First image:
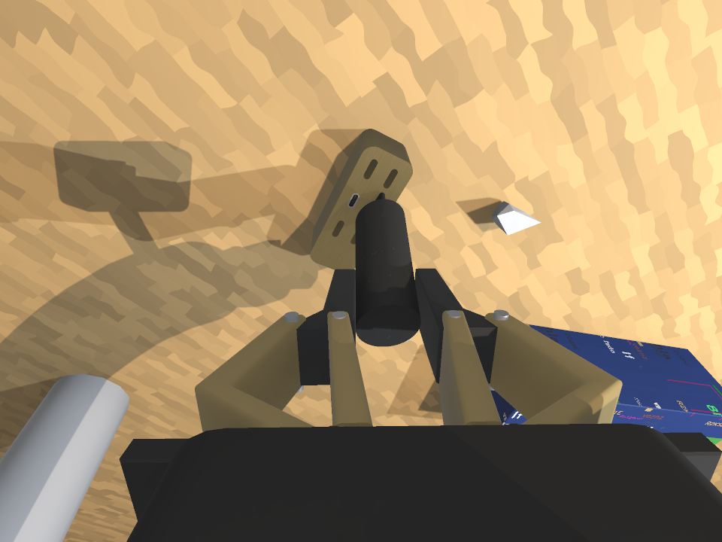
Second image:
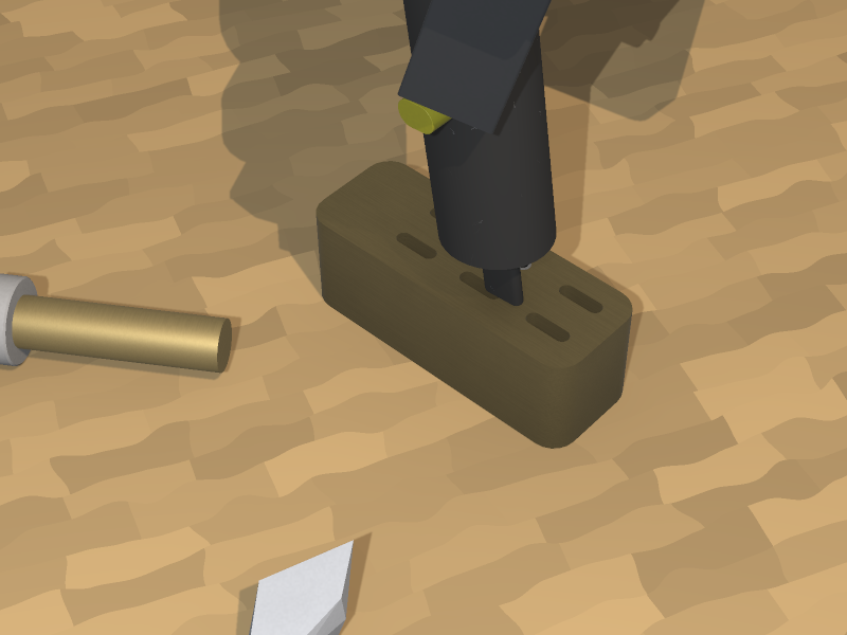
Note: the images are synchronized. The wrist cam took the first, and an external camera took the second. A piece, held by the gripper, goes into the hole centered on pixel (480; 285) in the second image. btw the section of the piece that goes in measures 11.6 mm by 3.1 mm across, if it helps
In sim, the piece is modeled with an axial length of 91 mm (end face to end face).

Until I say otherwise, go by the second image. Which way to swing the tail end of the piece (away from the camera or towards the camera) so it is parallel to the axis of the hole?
towards

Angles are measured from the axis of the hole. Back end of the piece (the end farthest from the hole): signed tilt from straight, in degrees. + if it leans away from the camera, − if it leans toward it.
3°

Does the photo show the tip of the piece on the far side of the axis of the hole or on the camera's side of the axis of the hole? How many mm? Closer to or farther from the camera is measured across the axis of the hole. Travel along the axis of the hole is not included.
4.4 mm to the camera's side

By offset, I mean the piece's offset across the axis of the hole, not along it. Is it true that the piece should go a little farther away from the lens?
Yes

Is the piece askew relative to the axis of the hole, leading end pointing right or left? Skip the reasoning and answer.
right

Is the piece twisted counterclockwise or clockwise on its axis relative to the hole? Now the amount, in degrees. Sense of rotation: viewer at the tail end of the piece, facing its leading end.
2 degrees clockwise

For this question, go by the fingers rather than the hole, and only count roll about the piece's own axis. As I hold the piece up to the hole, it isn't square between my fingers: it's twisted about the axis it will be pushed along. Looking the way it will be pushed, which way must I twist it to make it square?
Counterclockwise

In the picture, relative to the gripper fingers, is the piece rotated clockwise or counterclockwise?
It's rotated clockwise.
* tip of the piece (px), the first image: (378, 199)
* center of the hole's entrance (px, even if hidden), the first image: (372, 209)
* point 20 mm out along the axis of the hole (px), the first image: (374, 226)
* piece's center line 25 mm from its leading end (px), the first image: (380, 226)
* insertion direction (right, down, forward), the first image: [-0.04, -0.61, 0.79]
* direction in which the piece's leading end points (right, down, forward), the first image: [-0.01, -0.70, 0.71]
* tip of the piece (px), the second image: (504, 295)
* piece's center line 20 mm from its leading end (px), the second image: (496, 232)
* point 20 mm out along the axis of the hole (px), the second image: (481, 225)
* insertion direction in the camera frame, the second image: [0.01, 0.69, 0.72]
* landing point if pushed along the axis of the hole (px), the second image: (504, 298)
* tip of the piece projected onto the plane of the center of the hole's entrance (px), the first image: (378, 198)
